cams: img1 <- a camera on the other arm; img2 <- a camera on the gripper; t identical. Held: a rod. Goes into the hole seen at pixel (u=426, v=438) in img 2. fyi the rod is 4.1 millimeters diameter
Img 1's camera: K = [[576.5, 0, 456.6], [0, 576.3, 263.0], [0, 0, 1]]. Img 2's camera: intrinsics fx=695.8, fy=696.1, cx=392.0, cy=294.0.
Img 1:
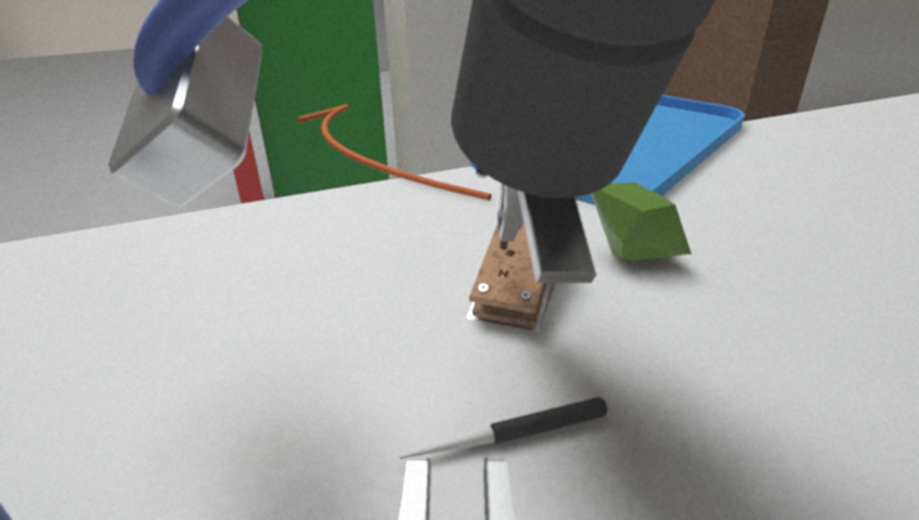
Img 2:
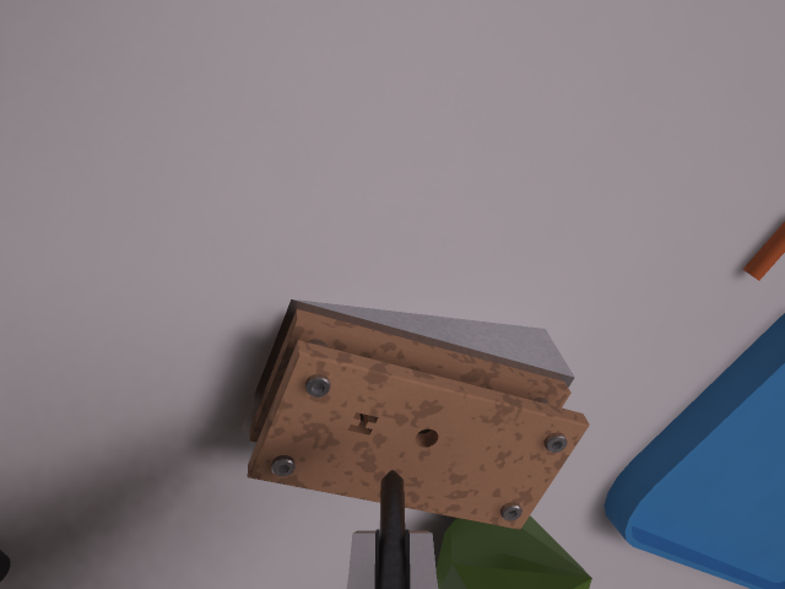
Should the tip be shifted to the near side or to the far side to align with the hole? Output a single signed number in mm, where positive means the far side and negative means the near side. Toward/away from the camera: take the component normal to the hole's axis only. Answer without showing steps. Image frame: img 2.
5.1
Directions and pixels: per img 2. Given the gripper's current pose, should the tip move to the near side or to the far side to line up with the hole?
far side
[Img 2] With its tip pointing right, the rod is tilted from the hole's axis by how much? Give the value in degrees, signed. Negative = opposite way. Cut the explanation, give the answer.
8
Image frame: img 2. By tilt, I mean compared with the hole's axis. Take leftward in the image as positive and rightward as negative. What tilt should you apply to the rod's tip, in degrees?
8°
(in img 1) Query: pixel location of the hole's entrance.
[510, 252]
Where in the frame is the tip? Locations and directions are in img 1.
[504, 249]
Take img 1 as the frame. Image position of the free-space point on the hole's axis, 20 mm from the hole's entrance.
[508, 223]
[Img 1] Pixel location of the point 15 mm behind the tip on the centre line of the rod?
[502, 229]
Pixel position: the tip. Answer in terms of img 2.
[392, 472]
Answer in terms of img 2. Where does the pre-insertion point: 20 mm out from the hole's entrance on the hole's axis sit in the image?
[447, 517]
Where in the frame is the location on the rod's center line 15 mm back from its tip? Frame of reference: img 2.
[392, 541]
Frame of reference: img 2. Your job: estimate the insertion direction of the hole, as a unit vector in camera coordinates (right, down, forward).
[-0.14, -0.50, 0.86]
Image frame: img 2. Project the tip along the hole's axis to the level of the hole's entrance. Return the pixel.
[383, 427]
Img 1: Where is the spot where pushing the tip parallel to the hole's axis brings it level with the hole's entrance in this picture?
[505, 266]
